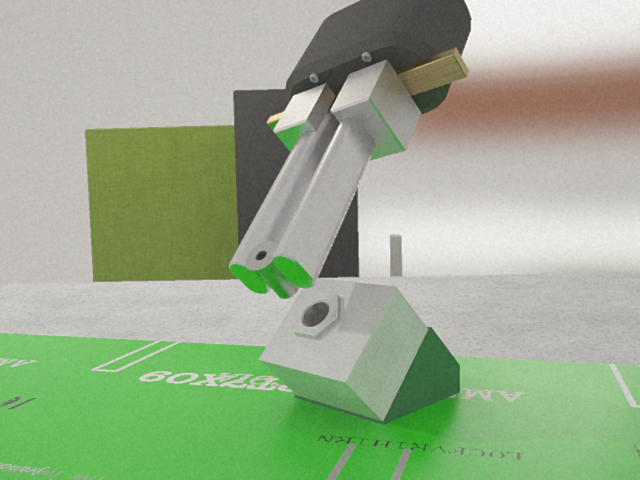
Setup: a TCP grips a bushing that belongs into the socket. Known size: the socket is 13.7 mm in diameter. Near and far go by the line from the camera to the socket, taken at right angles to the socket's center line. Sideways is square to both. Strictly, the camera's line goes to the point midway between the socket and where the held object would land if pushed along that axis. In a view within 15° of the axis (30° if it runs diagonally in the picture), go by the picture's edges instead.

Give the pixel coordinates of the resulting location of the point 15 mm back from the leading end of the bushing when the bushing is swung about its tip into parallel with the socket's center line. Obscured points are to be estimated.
(268, 266)
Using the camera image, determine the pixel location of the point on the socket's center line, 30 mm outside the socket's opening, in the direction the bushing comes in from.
(278, 272)
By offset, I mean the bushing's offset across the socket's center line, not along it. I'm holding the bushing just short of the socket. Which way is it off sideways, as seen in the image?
Left.
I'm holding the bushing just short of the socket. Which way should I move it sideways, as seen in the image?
Right.
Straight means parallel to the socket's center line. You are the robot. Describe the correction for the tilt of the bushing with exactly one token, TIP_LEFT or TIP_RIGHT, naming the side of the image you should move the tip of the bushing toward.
TIP_RIGHT
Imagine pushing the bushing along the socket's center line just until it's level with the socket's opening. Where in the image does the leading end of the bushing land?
(314, 317)
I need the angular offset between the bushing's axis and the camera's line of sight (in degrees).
49
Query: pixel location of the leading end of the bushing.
(288, 288)
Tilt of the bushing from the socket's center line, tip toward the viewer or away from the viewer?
away
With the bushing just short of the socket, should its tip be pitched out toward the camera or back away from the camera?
Out toward the camera
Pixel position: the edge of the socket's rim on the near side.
(321, 320)
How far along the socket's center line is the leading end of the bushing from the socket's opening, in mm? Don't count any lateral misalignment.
21.6 mm
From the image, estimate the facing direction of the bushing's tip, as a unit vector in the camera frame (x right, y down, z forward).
[0.45, 0.62, 0.65]
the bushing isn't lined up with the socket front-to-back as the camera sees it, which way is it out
forward, toward the camera
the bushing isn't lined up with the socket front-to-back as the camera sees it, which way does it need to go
back, away from the camera
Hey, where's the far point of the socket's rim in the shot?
(309, 306)
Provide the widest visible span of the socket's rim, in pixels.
30
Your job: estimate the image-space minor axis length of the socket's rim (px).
19
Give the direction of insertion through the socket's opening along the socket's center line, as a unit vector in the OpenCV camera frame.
[0.52, 0.64, 0.57]
